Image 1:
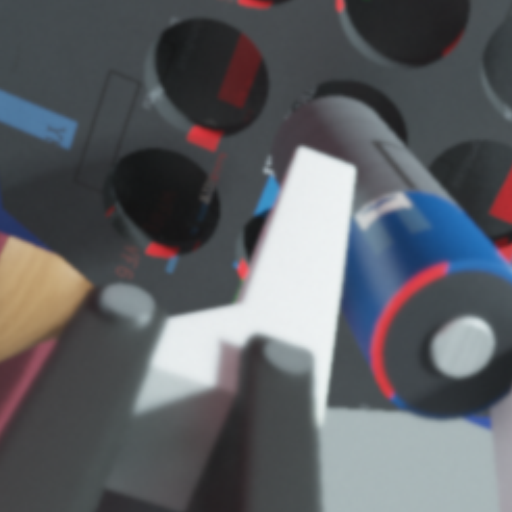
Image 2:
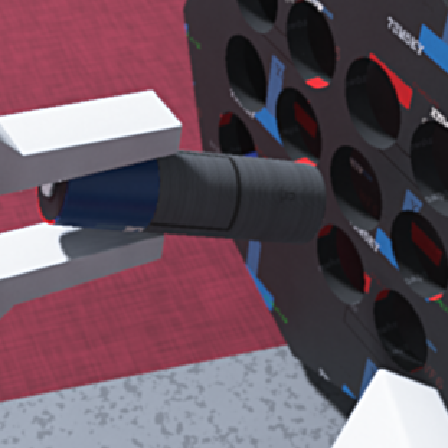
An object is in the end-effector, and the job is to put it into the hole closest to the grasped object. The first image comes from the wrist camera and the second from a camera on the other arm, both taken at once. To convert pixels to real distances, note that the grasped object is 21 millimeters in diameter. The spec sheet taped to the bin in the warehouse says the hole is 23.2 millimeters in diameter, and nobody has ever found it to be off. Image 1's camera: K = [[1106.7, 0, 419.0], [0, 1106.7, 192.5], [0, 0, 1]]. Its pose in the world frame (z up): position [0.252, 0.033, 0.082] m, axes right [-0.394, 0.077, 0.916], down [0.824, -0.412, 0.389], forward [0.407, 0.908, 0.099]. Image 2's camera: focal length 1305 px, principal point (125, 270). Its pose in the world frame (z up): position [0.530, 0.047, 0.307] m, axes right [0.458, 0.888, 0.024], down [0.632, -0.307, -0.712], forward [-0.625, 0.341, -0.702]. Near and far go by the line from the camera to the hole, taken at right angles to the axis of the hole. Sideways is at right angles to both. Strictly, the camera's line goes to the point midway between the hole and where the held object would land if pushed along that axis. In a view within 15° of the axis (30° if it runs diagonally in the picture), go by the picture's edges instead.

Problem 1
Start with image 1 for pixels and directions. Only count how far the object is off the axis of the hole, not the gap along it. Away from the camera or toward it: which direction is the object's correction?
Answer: Away from the camera.
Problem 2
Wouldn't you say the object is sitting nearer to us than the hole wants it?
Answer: Yes
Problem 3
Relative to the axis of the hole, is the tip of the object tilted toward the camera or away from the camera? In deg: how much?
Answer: away, 11 deg
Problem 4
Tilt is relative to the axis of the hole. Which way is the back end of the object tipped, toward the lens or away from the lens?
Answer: Toward the lens
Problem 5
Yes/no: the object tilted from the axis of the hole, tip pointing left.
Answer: yes
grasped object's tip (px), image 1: (330, 154)
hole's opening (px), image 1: (346, 139)
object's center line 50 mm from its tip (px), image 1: (411, 273)
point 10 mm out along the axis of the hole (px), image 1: (338, 159)
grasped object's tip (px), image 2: (304, 204)
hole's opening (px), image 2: (355, 188)
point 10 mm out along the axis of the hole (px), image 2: (323, 199)
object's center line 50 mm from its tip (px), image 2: (128, 188)
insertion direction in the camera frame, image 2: [0.89, -0.31, 0.34]
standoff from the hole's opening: 14.1 mm
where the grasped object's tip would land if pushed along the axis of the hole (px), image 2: (349, 188)
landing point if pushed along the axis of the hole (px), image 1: (341, 125)
